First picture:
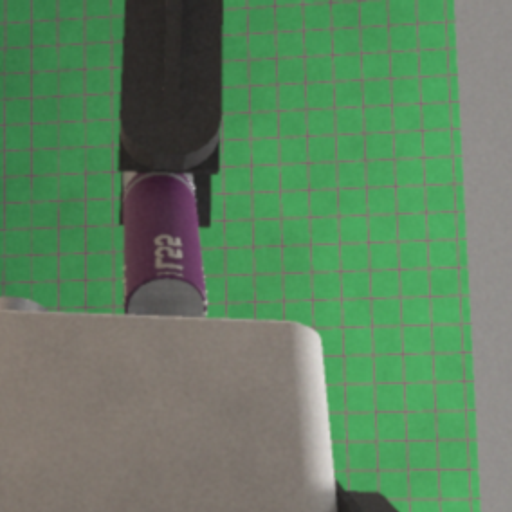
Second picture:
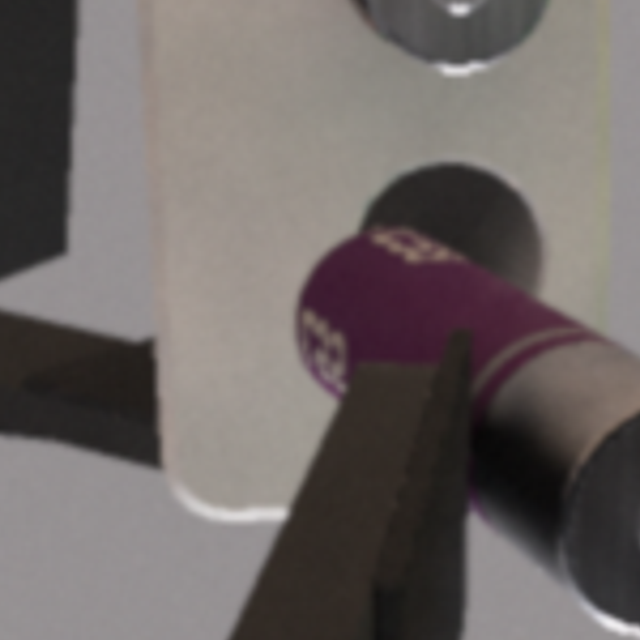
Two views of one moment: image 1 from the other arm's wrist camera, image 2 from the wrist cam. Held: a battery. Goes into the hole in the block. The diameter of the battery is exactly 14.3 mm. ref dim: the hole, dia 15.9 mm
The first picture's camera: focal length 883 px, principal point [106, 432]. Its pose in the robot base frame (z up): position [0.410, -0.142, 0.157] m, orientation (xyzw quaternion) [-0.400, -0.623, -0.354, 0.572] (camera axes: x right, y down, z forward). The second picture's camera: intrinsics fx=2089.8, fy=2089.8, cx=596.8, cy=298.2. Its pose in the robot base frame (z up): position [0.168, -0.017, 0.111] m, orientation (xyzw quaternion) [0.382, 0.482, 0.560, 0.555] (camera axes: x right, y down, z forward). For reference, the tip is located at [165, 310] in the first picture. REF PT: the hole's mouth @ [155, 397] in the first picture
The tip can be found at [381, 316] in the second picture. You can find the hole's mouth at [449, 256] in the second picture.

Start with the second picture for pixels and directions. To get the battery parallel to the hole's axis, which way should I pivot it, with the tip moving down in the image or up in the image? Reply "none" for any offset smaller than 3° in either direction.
none
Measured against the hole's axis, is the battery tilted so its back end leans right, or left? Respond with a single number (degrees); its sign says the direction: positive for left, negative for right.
-17
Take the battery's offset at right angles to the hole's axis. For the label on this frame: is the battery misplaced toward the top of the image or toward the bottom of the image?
Bottom
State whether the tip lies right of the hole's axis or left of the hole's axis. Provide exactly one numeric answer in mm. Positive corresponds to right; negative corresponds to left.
-6
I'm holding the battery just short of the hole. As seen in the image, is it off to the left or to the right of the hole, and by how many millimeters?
To the left, 6 mm
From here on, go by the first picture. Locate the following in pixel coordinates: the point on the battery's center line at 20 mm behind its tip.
[161, 245]
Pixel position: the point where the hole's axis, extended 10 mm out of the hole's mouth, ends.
[155, 348]
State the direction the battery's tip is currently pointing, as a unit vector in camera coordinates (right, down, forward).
[-0.01, 0.70, -0.71]
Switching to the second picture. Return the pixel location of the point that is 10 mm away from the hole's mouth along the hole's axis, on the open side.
[458, 286]
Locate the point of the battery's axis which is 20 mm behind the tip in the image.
[477, 382]
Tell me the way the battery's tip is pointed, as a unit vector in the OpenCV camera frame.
[-0.43, -0.22, 0.88]
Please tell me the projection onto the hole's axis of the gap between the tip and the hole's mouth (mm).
14
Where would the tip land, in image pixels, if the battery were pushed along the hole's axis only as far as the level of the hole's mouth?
[374, 272]
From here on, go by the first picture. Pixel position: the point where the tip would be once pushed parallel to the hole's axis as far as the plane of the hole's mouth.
[165, 378]
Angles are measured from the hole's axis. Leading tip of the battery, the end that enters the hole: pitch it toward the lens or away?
Away
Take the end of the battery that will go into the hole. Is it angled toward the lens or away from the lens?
Toward the lens
